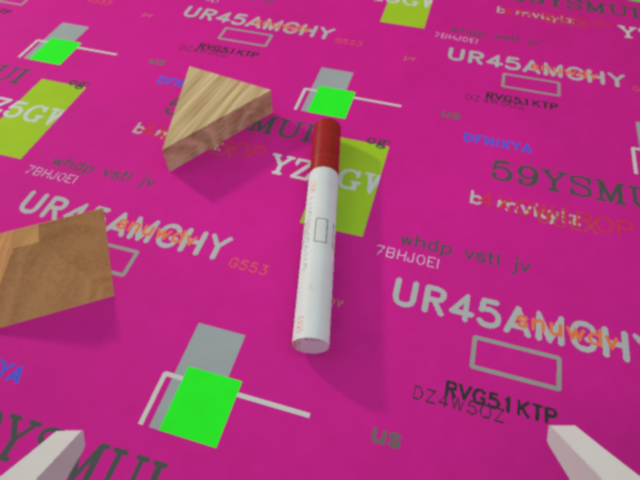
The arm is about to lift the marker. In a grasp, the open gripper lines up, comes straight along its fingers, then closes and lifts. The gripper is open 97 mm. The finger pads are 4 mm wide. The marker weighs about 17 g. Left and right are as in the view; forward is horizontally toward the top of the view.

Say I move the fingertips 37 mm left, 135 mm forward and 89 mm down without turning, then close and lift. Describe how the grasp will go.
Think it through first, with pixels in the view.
Open fingertips: (152, 213) and (340, 212)
Their height above the table: 10 mm
Way in: clear.
The fingers overlap it by 12 mm from their tips.
Width at the pads: 15 mm
Once gripped, the pads press on it about 5° from head-on.
Weight: about 17 g
Center of mass: (320, 218)
The pads can hold that.
Answer: It's held firmly, and lifts cleanly.
